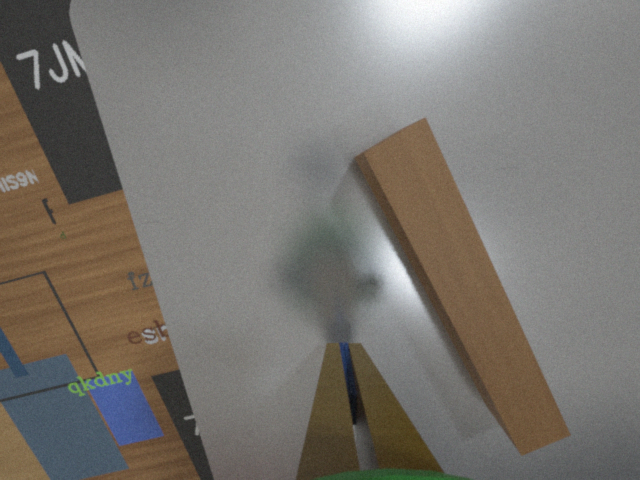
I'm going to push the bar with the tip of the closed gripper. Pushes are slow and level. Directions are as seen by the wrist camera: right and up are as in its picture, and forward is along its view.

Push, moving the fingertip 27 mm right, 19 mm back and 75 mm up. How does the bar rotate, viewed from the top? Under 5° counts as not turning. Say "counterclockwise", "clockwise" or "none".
clockwise
